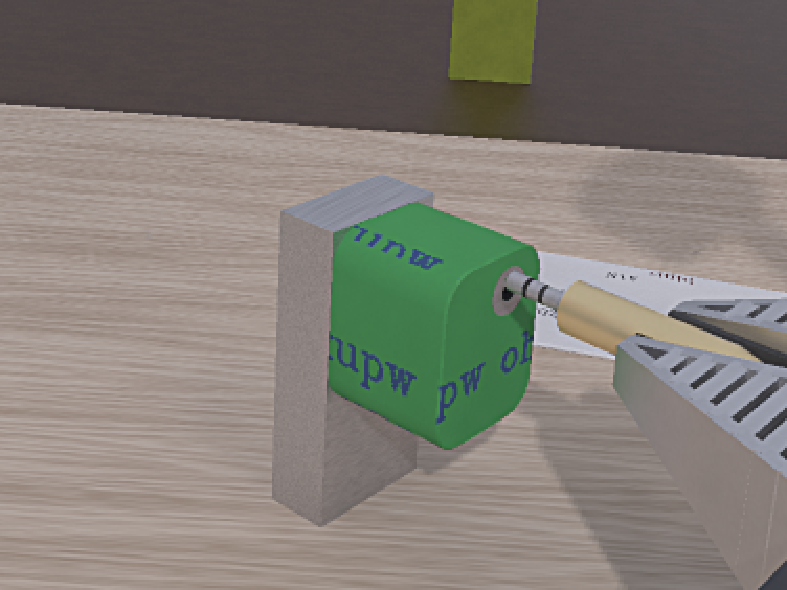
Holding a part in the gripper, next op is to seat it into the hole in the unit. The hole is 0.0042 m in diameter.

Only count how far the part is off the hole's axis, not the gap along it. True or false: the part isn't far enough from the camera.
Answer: True
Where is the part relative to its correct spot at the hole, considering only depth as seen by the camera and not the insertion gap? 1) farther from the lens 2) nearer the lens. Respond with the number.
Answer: 2
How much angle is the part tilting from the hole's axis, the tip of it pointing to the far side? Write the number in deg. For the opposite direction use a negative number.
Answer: 2
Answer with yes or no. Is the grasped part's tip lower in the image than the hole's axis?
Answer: no
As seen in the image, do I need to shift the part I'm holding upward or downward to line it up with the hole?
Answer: downward
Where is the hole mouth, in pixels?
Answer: [508, 290]
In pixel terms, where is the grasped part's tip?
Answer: [509, 279]
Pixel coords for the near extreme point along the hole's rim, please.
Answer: [503, 288]
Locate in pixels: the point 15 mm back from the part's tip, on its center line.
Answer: [577, 308]
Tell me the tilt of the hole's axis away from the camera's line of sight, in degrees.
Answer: 59
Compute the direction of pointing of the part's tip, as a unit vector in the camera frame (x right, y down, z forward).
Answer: [-0.76, -0.25, 0.60]
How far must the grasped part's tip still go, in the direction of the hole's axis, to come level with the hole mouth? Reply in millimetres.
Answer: 6 mm
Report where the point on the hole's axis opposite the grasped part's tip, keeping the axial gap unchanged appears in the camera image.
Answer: [533, 301]
